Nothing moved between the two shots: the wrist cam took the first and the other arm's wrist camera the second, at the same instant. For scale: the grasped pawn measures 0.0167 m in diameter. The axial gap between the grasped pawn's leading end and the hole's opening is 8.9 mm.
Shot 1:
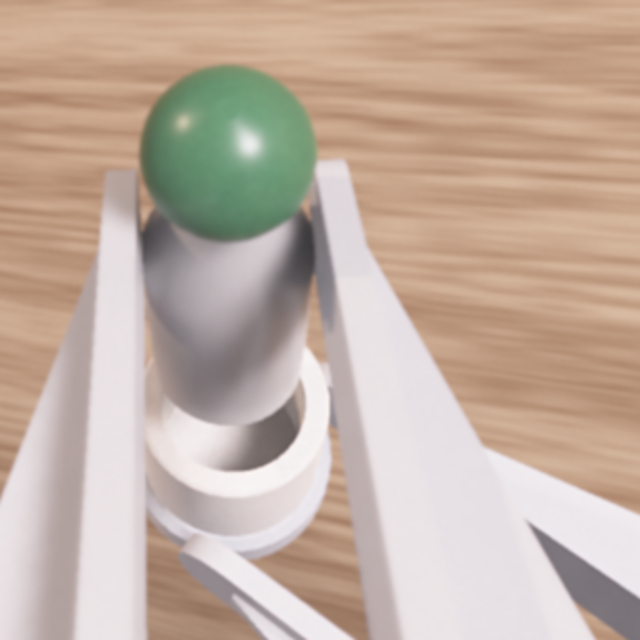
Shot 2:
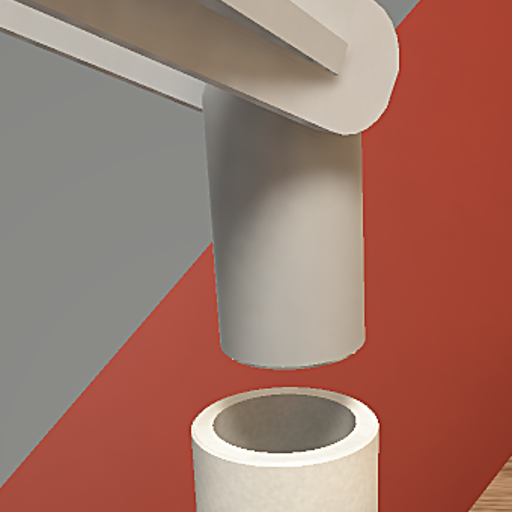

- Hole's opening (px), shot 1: (233, 401)
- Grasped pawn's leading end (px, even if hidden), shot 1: (227, 355)
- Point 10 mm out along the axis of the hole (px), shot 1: (235, 369)
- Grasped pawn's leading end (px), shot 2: (292, 344)
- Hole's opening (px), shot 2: (284, 422)
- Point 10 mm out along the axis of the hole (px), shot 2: (282, 341)
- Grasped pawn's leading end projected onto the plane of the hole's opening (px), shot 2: (294, 415)
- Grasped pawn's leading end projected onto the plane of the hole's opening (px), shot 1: (226, 383)
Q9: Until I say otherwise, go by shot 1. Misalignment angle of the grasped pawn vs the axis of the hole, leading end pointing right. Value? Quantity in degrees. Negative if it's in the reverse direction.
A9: +1
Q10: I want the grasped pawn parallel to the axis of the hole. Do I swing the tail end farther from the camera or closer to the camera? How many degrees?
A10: 1° farther
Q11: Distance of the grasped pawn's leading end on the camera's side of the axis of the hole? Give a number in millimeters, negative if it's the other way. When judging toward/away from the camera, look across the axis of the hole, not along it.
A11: -2.1
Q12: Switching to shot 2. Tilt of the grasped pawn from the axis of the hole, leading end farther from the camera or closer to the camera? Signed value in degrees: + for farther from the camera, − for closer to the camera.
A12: 0
